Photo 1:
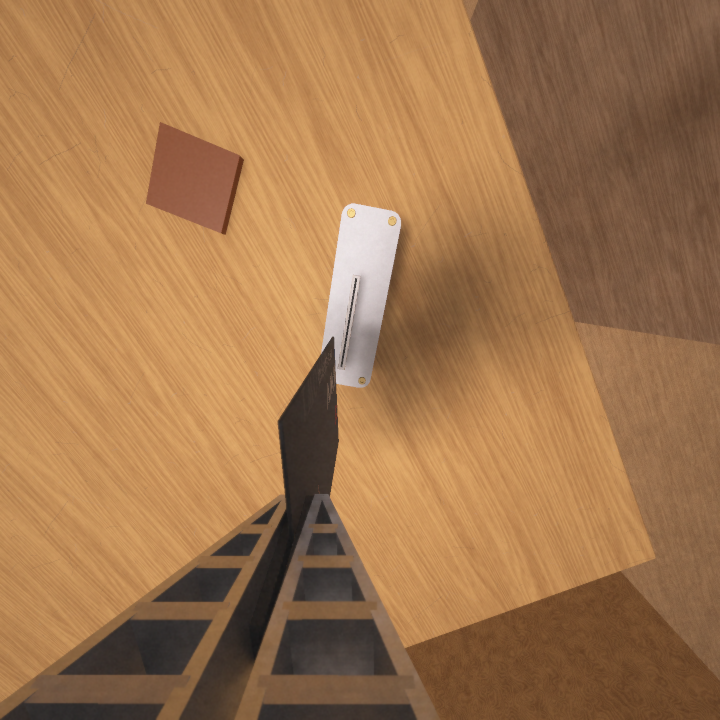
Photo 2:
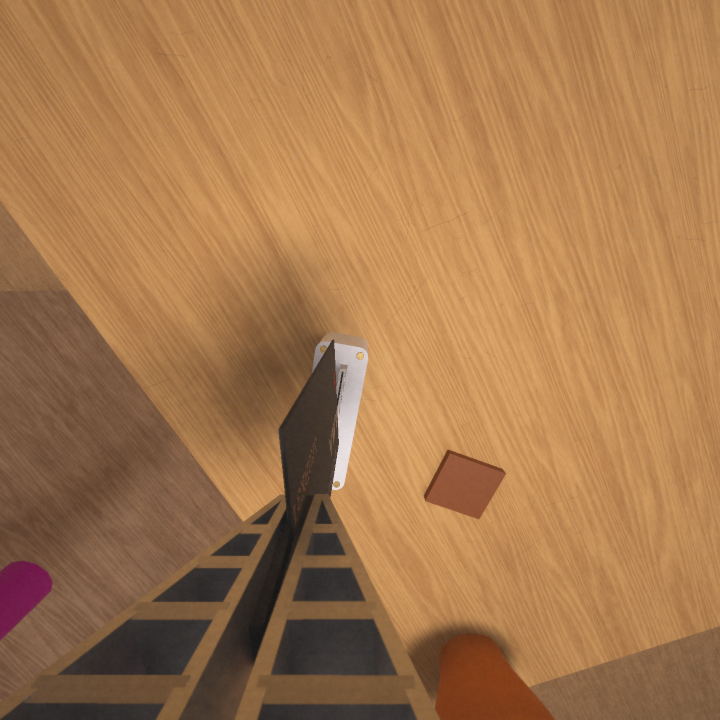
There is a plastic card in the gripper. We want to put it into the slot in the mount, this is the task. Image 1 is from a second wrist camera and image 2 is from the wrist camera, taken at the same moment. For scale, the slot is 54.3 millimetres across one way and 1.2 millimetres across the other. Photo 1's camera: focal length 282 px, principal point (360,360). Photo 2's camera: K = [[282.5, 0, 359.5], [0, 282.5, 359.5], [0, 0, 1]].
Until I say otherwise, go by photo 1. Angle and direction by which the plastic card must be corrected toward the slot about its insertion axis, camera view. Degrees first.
11° clockwise
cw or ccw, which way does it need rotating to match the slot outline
cw
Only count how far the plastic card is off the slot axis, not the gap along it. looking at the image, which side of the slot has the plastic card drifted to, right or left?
left
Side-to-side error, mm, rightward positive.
-4.4 mm
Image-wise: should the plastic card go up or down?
Up
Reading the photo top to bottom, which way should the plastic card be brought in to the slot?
Toward the top
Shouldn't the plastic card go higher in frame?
Yes
